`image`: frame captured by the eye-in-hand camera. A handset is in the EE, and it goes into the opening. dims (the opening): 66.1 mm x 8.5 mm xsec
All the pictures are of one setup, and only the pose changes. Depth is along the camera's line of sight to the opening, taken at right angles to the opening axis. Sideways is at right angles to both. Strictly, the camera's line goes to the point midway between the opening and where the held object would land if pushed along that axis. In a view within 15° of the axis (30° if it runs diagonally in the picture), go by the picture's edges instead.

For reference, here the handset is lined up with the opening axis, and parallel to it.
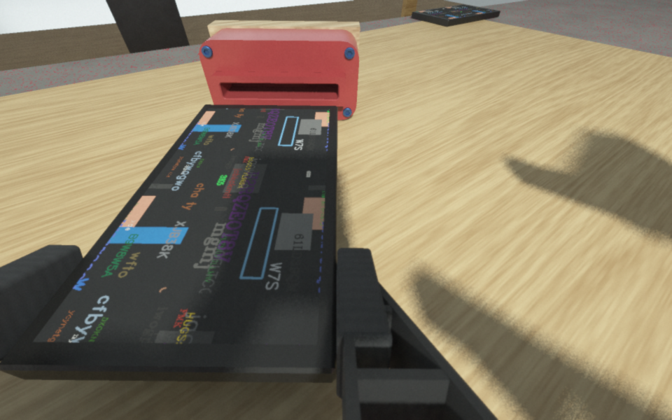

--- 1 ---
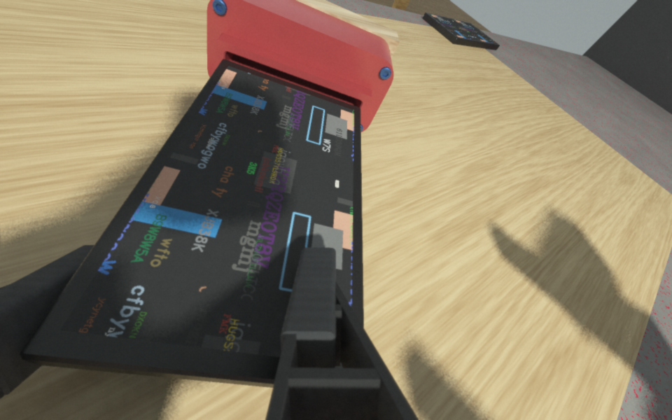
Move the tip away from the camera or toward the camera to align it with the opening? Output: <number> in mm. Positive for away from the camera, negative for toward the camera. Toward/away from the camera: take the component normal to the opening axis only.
0
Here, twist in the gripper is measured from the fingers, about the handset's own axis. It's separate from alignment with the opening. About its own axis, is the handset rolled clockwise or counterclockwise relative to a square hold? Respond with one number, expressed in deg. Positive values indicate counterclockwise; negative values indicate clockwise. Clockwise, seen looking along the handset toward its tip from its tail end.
-19
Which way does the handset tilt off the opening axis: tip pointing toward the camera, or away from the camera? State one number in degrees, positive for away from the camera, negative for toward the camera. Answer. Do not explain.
0
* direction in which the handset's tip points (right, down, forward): [0.05, -0.78, 0.63]

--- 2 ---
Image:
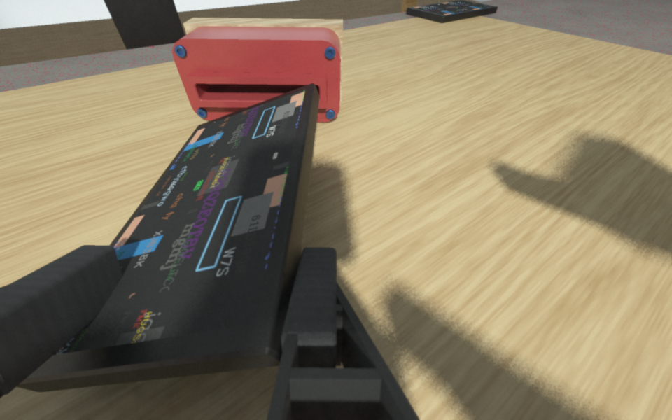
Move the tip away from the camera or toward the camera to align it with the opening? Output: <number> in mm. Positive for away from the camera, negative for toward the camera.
0
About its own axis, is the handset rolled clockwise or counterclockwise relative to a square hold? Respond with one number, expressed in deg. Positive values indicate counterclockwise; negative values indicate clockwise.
20
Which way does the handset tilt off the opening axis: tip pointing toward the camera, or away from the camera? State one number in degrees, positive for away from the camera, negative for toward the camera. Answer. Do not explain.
1
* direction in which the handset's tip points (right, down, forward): [0.01, -0.70, 0.71]

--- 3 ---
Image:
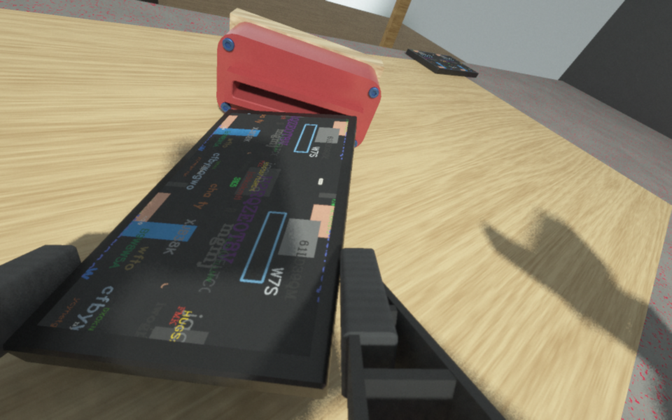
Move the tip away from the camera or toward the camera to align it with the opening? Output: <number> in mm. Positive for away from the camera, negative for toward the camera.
0
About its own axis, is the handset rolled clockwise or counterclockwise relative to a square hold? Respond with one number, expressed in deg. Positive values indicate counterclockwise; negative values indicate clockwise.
0
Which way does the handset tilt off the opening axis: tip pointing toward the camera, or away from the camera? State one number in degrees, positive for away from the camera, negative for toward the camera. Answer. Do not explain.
0
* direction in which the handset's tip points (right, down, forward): [0.10, -0.67, 0.74]

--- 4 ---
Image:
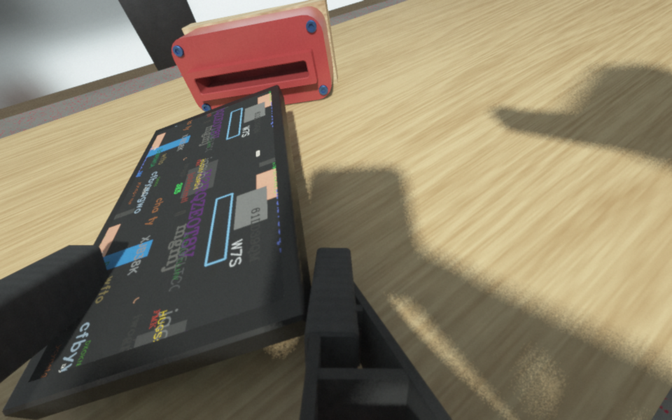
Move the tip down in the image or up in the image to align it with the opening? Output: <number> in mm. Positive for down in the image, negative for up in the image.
-6
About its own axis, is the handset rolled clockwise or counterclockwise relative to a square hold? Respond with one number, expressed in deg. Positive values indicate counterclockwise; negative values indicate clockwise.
16
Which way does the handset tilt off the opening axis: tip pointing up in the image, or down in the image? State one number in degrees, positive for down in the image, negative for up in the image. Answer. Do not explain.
0
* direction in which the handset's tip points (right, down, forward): [-0.19, -0.68, 0.70]

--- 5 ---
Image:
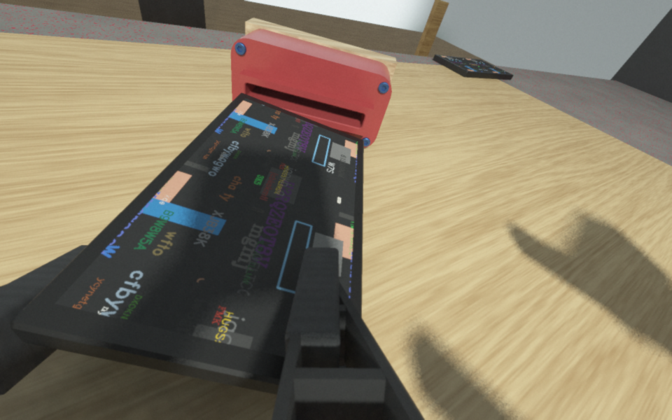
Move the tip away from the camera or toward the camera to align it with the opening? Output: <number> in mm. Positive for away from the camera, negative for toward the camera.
-2
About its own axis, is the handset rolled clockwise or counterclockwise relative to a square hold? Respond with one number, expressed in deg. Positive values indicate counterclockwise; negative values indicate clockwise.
-20
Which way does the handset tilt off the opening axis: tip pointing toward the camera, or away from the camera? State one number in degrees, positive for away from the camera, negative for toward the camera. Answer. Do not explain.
1
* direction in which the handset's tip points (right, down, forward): [0.08, -0.65, 0.75]

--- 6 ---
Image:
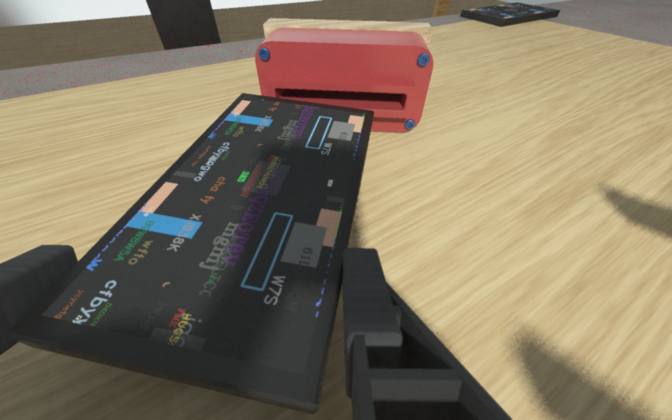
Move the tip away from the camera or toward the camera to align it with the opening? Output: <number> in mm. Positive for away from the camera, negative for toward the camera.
-5
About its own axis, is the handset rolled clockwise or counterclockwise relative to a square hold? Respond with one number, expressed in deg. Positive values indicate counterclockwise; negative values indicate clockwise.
-3
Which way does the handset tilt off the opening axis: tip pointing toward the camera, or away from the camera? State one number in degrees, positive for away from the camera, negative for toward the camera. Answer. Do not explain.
-2
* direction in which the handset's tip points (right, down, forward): [0.18, -0.71, 0.68]

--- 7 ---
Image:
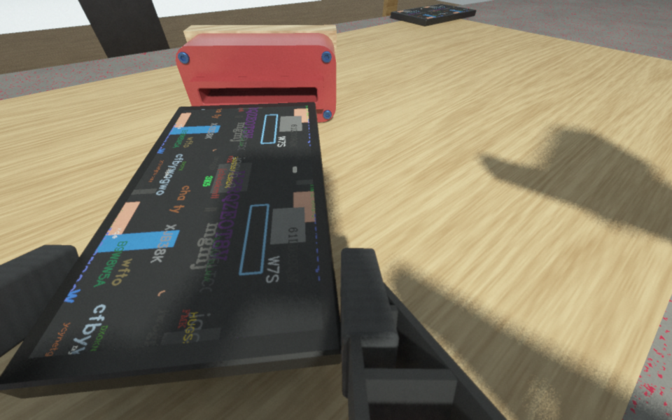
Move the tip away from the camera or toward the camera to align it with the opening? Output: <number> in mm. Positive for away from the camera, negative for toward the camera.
3
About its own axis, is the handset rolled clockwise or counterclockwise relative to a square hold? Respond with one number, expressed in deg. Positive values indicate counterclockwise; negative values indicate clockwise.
0
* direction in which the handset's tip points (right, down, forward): [-0.10, -0.70, 0.70]
